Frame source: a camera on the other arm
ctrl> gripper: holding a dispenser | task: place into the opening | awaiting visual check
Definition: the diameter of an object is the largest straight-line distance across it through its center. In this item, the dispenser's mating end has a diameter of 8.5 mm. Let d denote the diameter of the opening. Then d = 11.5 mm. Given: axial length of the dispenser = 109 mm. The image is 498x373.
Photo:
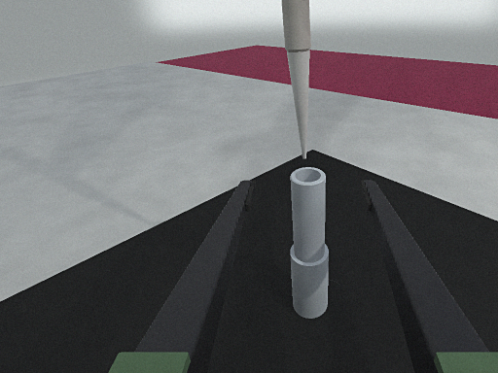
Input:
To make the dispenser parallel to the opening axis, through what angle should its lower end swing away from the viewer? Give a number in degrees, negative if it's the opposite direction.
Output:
1
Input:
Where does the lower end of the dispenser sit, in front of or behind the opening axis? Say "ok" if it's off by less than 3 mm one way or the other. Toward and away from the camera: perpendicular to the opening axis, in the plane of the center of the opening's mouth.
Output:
ok
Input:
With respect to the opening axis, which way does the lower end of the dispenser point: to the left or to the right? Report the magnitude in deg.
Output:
right, 2°
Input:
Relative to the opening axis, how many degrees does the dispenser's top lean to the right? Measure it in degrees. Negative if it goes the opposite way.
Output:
-2
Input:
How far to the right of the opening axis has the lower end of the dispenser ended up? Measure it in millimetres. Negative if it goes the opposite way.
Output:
-1.4
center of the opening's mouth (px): [308, 175]
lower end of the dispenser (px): [304, 158]
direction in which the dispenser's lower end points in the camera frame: [0.05, 0.90, 0.43]
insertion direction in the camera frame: [0.02, 0.89, 0.45]
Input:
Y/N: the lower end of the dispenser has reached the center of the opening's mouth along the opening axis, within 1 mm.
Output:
no
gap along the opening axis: 9.2 mm
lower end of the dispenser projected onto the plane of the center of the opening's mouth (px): [304, 176]
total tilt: 2°
